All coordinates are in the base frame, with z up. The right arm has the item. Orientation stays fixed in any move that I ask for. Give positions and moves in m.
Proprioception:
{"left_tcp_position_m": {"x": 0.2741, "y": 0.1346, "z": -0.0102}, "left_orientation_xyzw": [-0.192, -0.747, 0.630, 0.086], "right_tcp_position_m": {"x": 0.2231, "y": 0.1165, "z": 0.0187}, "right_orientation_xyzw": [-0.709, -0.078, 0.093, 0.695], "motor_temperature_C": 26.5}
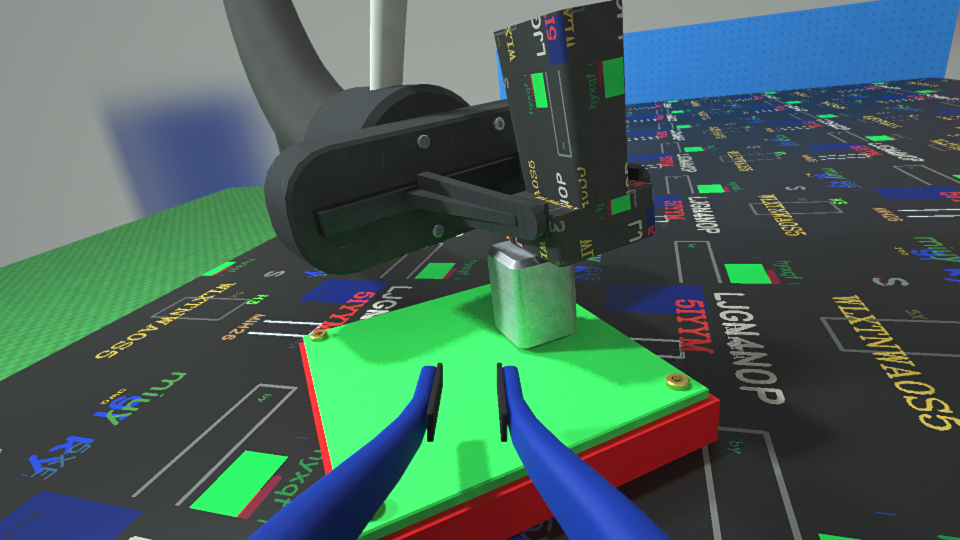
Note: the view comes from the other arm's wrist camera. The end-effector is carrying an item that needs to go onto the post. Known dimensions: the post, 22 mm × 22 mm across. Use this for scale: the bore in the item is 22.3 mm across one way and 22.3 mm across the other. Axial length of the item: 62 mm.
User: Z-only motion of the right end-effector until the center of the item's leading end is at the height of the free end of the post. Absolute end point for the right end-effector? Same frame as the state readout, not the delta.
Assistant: {"x": 0.2231, "y": 0.1165, "z": 0.0169}
